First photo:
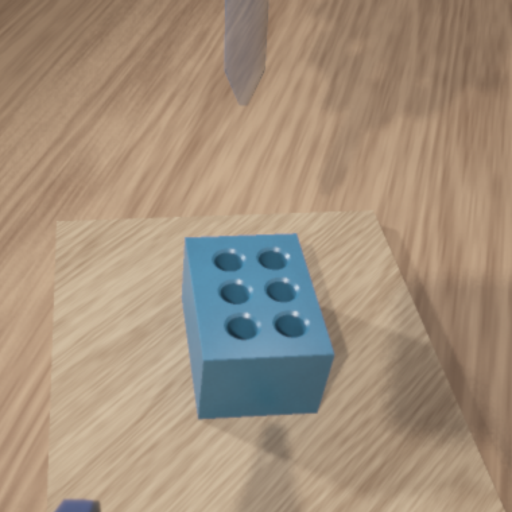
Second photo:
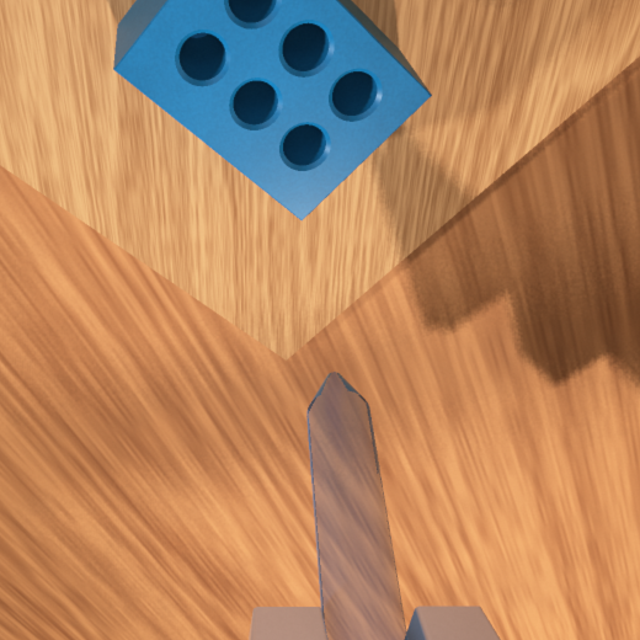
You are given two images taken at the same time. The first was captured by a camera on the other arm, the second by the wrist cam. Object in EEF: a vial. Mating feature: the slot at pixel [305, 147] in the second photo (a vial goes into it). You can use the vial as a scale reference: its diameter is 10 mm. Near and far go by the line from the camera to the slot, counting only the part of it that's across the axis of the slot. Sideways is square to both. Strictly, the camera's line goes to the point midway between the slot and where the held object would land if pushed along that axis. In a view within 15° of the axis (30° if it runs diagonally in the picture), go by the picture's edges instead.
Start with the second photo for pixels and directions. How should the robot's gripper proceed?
Tilt the vial's rear end 5.2° right and 2.7° to the far side, pivoting on its tip. Shift the vial 8 mm right and 1 mm to the near side. Then guide it straight in.
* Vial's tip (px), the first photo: (243, 103)
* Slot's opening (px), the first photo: (242, 326)
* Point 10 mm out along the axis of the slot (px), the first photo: (245, 305)
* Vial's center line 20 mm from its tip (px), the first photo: (246, 23)
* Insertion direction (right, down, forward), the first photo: [-0.02, 0.68, 0.73]
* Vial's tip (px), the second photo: (334, 377)
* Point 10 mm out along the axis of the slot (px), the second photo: (311, 165)
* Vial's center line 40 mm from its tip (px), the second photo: (357, 575)
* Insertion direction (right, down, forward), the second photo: [-0.05, -0.65, 0.76]
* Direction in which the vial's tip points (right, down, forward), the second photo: [0.05, -0.64, 0.77]
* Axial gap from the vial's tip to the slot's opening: 81 mm
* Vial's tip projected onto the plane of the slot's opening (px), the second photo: (275, 163)
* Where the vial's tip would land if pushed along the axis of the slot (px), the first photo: (219, 321)

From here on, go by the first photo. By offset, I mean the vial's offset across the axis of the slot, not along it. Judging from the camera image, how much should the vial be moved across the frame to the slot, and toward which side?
8 mm toward the right
